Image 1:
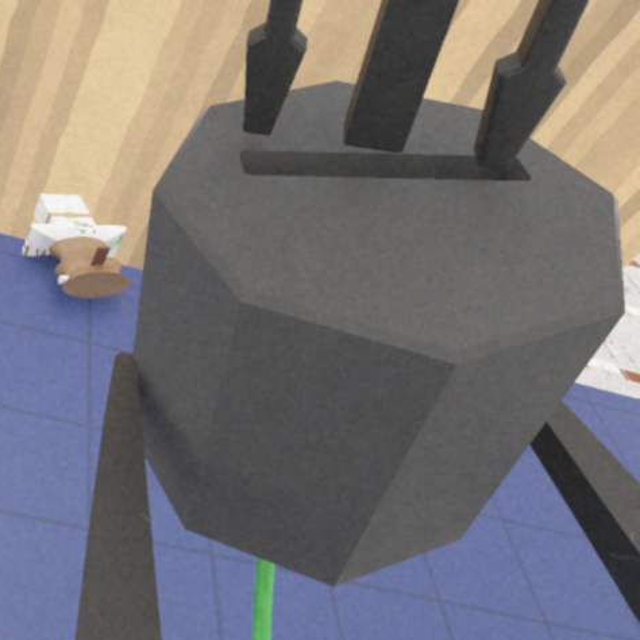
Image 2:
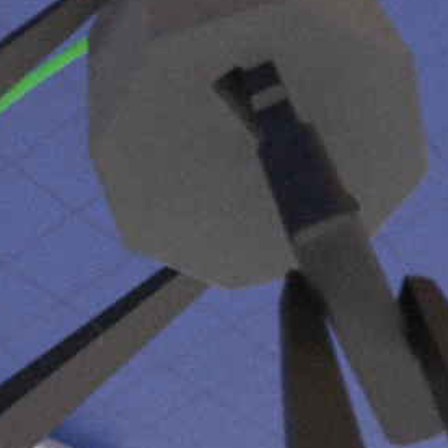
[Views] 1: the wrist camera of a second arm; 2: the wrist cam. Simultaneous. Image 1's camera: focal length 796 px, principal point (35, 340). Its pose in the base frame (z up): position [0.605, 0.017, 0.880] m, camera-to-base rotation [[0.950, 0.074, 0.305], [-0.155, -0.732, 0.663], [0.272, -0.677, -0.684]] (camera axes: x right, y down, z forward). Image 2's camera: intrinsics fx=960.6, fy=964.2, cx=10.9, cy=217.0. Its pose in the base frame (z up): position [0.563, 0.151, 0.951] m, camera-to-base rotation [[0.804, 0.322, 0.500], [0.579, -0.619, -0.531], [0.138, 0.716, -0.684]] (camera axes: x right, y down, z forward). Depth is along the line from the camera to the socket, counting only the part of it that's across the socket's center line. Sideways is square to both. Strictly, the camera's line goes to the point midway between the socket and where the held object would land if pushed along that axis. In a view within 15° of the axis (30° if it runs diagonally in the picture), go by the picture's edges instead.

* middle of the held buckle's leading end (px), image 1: (371, 140)
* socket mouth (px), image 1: (382, 165)
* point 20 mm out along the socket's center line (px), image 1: (435, 18)
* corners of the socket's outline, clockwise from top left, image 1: (238, 150), (516, 156), (533, 181), (244, 174)
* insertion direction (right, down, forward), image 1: [0.01, 0.70, 0.72]
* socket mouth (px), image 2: (288, 149)
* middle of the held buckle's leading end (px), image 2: (292, 145)
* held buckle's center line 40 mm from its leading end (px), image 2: (356, 296)
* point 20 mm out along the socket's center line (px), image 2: (310, 216)
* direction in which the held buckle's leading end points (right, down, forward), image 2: [0.03, -0.57, 0.82]
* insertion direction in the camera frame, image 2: [0.07, -0.58, 0.81]
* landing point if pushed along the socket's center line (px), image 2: (289, 136)
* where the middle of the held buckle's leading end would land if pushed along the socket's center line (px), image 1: (365, 159)

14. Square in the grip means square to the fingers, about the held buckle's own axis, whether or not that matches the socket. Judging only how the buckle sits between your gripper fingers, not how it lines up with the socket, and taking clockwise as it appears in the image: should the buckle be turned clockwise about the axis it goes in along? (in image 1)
Yes

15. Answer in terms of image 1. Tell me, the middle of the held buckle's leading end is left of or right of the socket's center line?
left

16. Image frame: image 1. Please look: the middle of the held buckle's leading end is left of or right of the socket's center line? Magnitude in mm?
left, 2.4 mm

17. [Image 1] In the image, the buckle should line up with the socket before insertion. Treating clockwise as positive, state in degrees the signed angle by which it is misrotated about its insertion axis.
+13°

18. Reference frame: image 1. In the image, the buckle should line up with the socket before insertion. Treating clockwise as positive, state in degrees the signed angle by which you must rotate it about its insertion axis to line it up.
-13°

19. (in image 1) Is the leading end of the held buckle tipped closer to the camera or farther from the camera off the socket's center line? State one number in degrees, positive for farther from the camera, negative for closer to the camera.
-3
